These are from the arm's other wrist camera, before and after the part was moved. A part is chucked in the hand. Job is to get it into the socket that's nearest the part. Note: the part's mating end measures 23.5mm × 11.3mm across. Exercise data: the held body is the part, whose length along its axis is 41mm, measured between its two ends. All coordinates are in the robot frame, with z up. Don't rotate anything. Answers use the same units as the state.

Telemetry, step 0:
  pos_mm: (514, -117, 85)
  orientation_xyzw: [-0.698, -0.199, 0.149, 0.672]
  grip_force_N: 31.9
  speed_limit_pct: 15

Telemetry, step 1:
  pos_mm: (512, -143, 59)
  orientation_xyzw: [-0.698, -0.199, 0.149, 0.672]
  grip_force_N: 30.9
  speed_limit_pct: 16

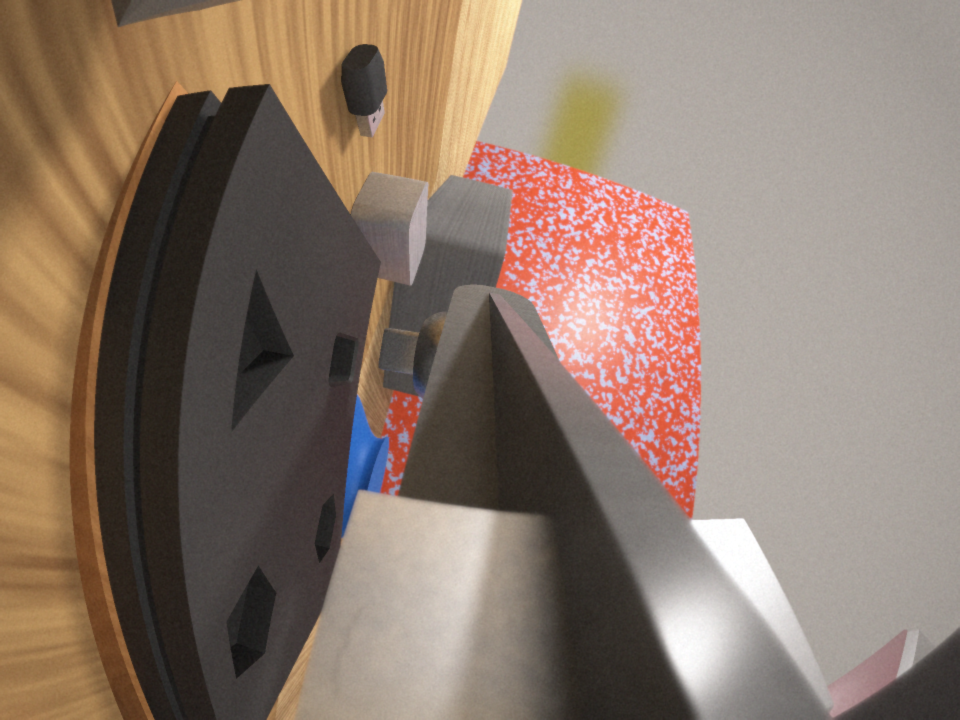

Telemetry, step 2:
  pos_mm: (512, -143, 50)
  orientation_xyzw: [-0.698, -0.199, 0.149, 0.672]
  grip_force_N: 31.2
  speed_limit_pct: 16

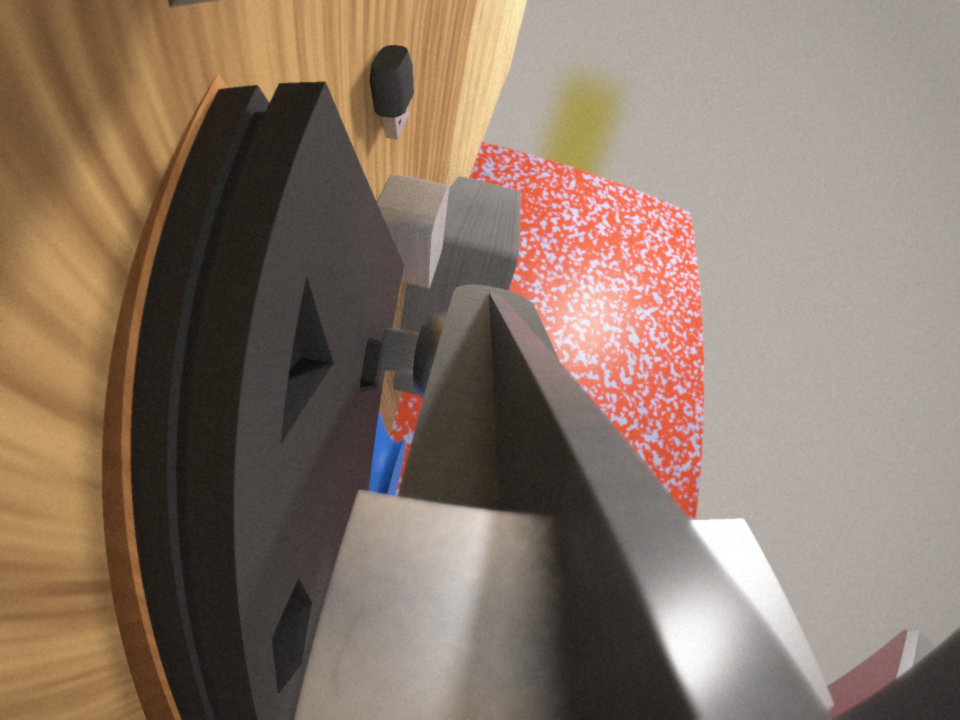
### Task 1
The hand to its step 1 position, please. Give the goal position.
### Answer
(512, -143, 59)
